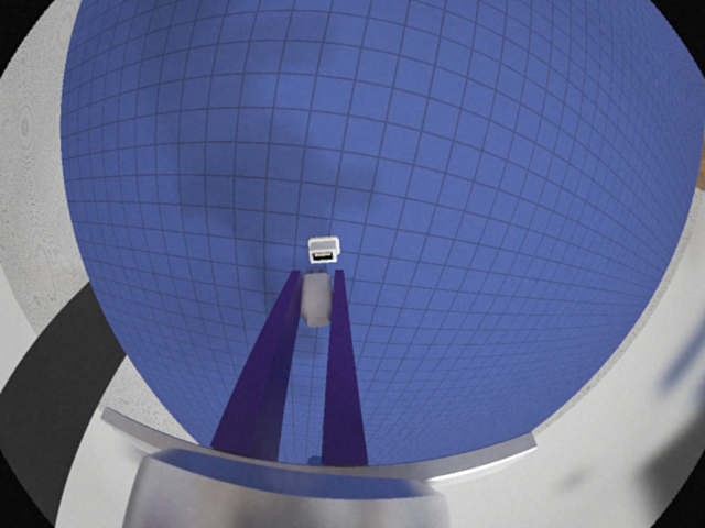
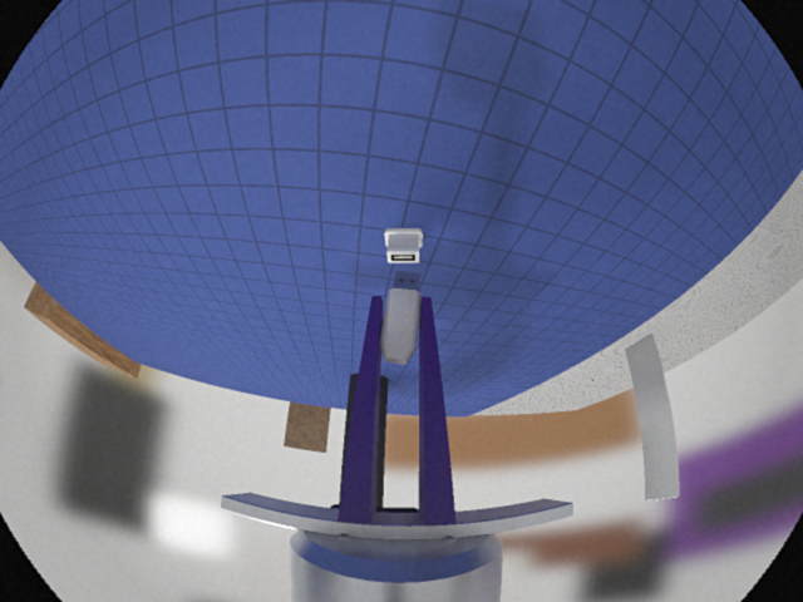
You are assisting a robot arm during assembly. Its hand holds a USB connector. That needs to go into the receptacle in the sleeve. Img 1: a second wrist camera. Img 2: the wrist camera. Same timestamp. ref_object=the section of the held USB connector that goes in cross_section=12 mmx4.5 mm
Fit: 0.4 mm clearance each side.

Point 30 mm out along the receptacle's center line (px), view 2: [400, 307]
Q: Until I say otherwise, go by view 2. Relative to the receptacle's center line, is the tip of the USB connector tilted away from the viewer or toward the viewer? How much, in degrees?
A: 1 degree toward
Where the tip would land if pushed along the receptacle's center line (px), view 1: [318, 259]
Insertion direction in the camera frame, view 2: [0.04, -0.85, 0.53]
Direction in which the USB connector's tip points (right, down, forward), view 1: [-0.13, -0.49, 0.86]
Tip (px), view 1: [316, 269]
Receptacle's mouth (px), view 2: [403, 257]
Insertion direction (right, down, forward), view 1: [-0.04, -0.51, 0.86]
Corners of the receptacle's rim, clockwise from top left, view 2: [390, 254], [415, 254], [415, 260], [391, 260]
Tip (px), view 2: [408, 274]
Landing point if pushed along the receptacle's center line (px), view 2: [408, 255]
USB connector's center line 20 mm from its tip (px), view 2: [402, 309]
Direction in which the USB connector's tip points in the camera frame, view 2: [0.13, -0.85, 0.51]
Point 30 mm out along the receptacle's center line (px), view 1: [319, 284]
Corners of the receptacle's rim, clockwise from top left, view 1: [312, 253], [332, 252], [333, 259], [313, 260]
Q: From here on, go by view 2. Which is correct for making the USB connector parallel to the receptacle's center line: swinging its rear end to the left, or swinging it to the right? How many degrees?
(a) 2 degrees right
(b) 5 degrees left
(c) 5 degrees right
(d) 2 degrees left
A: c
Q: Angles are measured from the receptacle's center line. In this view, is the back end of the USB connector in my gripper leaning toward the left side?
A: Yes
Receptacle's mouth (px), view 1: [322, 256]
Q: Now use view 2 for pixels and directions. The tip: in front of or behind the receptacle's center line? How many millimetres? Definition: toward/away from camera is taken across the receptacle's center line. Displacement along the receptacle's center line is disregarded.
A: 1.8 mm in front
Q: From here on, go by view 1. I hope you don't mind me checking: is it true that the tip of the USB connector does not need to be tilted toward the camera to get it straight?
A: No
